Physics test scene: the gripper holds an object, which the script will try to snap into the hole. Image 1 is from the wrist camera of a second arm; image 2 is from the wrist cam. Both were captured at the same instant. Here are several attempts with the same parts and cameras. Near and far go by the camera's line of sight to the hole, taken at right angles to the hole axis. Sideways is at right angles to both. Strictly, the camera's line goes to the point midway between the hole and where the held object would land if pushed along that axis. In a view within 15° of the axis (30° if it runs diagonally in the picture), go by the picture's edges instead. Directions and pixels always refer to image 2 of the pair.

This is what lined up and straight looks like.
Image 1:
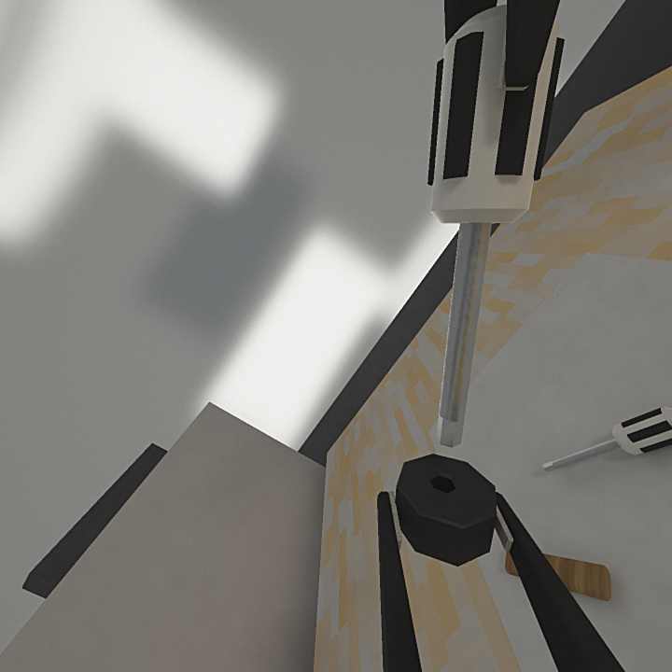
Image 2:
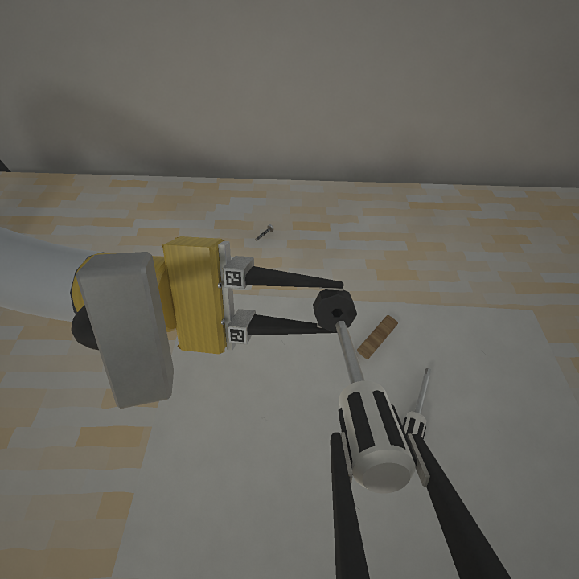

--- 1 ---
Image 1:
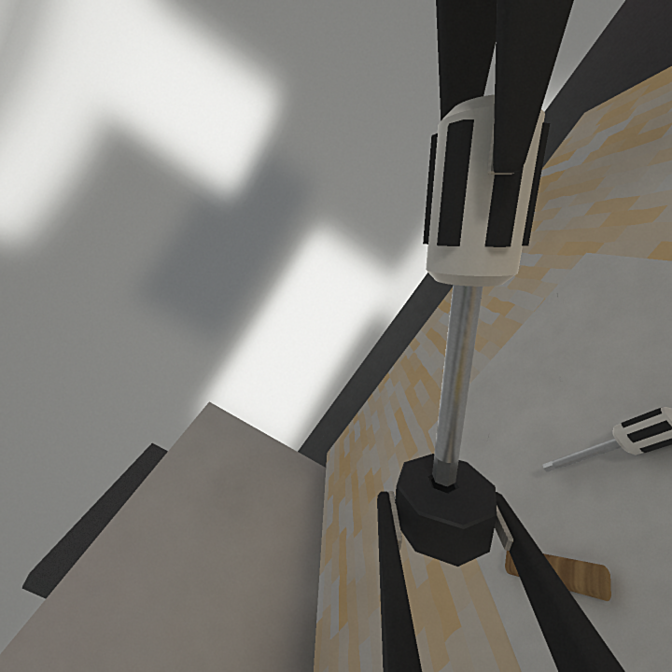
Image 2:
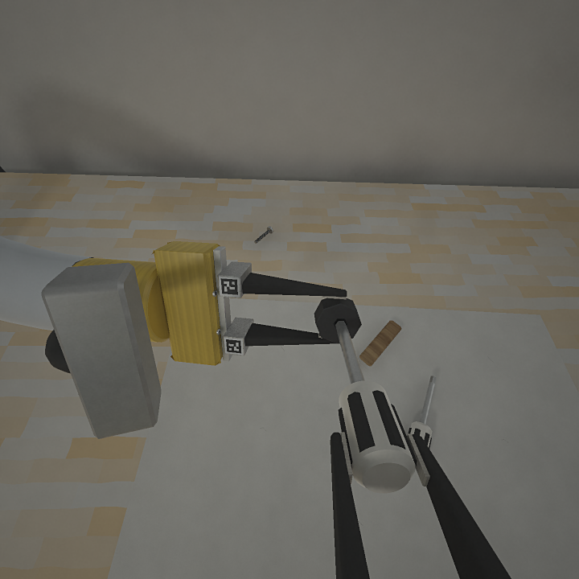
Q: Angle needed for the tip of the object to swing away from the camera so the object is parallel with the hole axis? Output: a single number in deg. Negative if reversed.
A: 0
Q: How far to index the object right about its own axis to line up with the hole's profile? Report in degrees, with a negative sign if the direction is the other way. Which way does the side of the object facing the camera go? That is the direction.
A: 0
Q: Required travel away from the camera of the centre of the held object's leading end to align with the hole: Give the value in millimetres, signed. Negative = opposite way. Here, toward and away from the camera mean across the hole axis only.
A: 0.0
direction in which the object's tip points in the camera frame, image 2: [0.01, -0.41, 0.91]

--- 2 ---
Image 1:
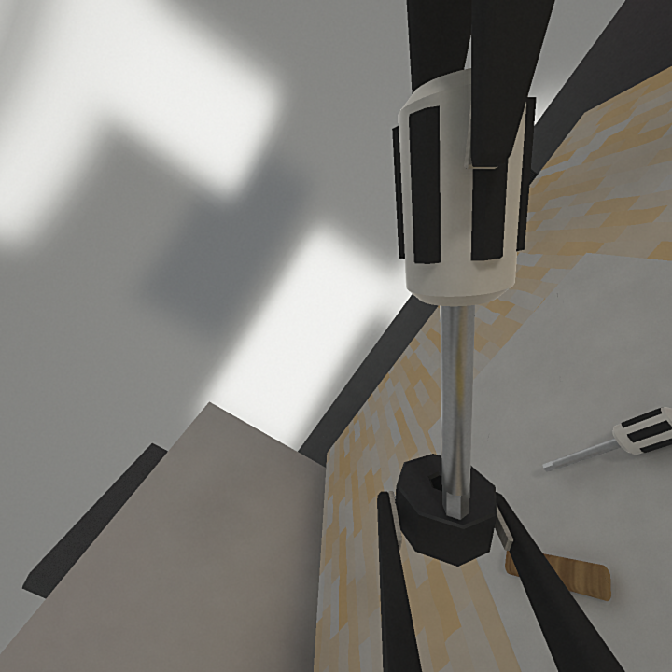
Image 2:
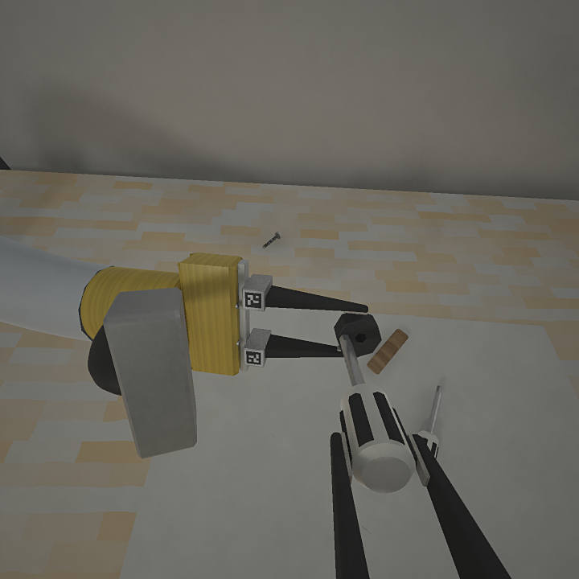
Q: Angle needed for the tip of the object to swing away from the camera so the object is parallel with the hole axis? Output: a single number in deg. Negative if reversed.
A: -7
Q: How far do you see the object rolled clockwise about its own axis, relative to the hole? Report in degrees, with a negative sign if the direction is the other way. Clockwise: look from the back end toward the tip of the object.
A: -1
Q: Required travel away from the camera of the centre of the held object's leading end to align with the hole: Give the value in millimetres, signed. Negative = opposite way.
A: 5.0
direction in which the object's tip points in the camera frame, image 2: [0.05, -0.29, 0.95]

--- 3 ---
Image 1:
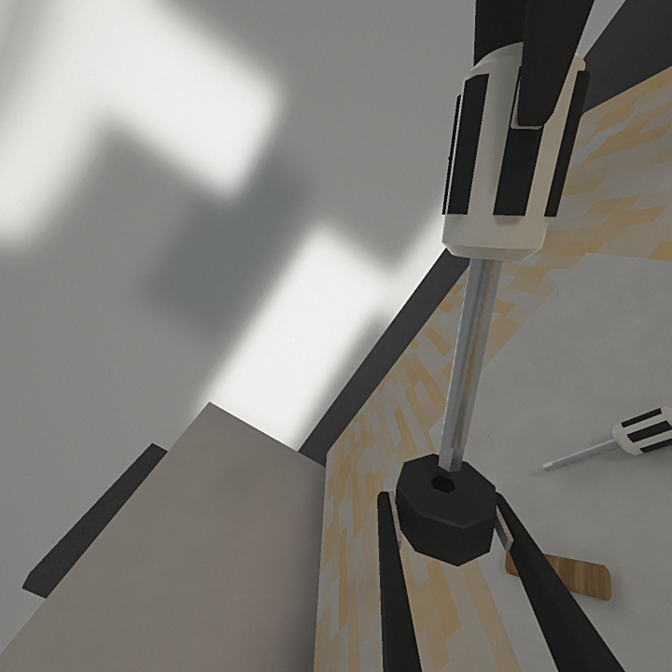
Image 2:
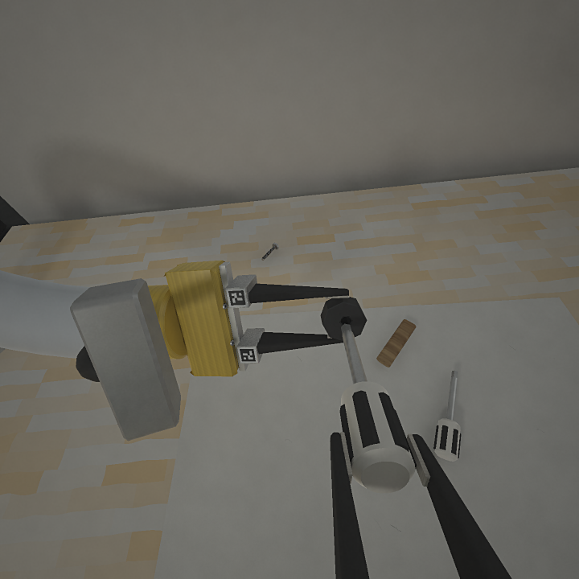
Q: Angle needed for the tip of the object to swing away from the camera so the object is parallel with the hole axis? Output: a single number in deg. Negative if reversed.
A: 1
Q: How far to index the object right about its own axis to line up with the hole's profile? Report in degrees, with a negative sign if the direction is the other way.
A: -17
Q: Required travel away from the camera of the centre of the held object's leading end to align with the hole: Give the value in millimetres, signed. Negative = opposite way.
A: -0.1
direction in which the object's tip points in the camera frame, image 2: [0.05, -0.38, 0.92]

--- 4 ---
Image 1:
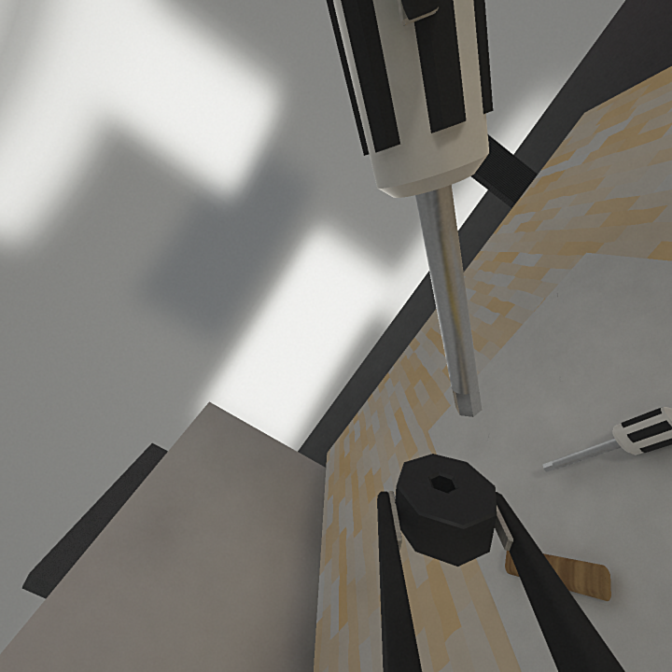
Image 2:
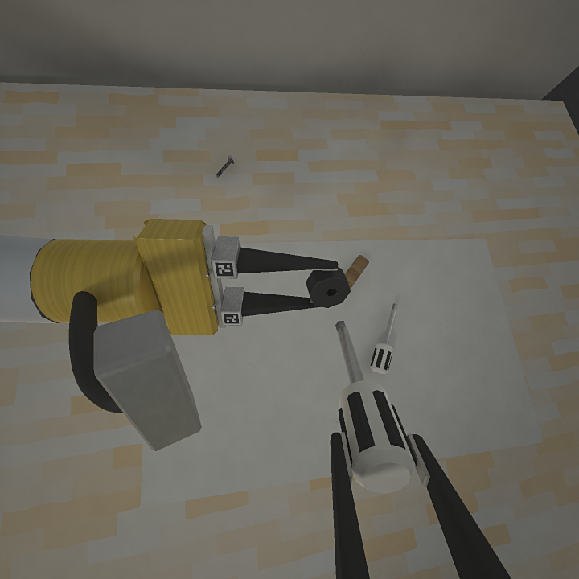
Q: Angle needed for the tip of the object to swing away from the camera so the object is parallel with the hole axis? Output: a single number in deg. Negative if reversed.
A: -20
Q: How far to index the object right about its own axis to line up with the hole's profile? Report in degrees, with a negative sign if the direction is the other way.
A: 0
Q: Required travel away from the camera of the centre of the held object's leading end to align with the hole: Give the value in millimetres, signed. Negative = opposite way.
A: -4.3
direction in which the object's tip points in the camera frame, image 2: [0.01, -0.41, 0.91]
